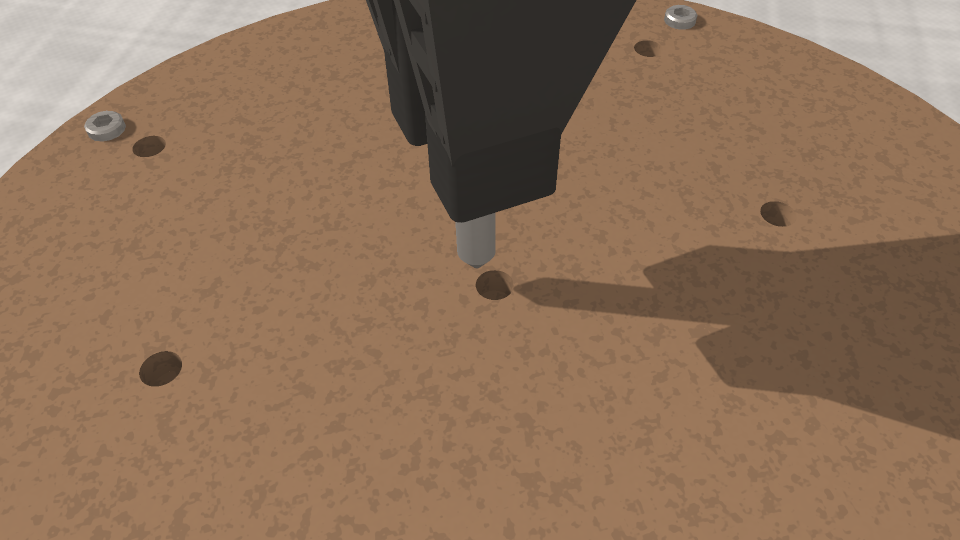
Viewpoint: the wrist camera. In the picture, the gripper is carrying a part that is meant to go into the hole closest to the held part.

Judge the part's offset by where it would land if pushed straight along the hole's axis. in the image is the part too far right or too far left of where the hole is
too far left
